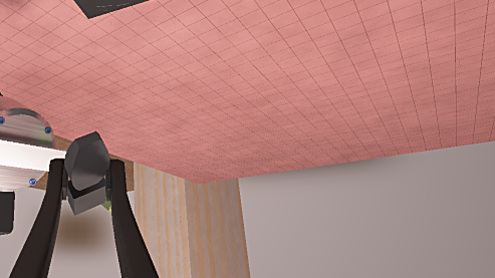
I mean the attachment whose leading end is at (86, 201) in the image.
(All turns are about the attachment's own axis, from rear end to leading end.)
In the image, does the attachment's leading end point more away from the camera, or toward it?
away

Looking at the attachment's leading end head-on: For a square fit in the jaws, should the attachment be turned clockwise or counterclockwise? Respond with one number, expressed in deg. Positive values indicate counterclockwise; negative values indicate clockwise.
+26

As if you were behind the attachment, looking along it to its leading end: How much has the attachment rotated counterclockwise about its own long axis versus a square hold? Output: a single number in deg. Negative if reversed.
+26
